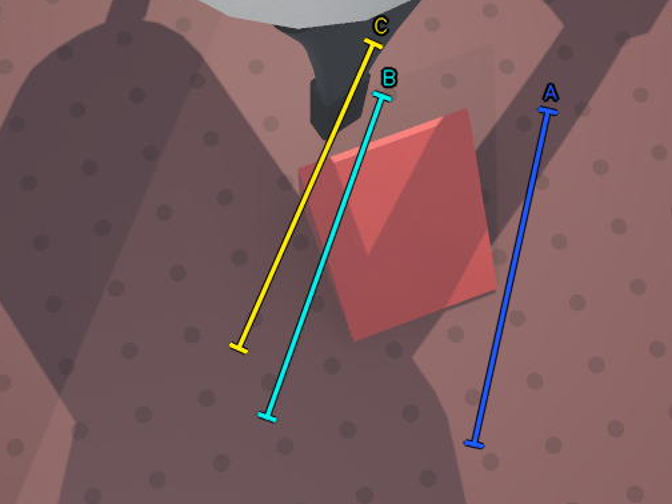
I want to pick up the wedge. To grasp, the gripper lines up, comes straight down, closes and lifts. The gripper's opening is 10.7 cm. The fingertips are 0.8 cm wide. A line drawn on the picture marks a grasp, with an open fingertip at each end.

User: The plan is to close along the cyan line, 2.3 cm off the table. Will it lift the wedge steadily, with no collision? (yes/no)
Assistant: no
